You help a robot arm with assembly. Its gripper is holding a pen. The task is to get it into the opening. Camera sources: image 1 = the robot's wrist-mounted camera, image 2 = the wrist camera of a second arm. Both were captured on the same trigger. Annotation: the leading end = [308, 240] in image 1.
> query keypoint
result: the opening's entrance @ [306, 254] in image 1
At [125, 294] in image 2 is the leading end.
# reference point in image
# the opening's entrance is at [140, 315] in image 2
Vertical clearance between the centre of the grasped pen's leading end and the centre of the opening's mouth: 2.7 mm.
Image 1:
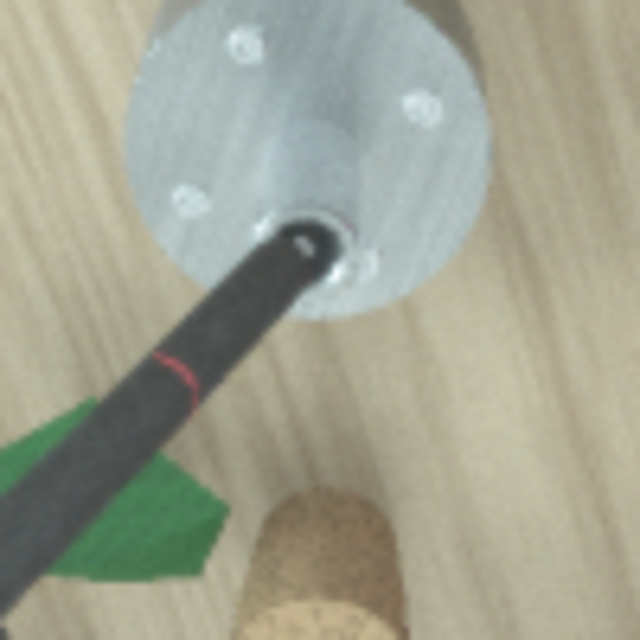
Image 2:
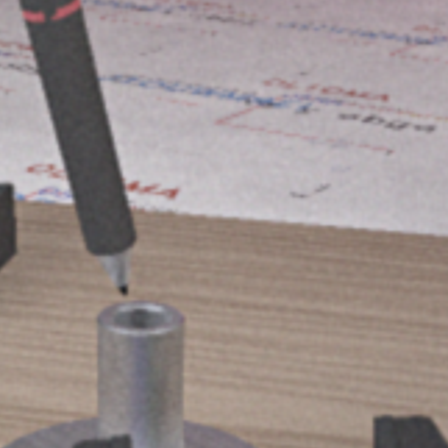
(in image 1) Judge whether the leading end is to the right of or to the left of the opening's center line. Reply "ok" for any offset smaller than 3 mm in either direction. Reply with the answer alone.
ok

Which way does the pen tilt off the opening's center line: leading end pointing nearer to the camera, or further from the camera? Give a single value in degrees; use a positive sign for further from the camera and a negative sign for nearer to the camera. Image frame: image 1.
1.6

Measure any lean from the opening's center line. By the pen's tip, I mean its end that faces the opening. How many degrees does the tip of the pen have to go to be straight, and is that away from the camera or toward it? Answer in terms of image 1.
1.6°, toward the camera

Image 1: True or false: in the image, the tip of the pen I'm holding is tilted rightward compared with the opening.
True

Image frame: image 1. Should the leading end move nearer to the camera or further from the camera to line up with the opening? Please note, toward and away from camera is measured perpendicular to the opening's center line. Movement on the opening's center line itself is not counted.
Further

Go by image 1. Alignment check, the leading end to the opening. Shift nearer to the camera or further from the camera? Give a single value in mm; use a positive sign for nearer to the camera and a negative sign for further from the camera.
-3.1
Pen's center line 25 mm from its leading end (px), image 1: [235, 316]
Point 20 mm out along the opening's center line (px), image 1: [299, 326]
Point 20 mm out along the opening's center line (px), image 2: [140, 188]
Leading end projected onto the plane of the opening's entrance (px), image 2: [125, 311]
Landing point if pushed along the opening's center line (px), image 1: [308, 231]

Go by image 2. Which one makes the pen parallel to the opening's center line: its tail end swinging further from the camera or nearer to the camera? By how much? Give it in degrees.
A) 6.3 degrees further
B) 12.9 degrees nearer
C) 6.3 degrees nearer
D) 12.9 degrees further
D

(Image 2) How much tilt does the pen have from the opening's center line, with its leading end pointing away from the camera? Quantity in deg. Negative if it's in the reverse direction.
12.9
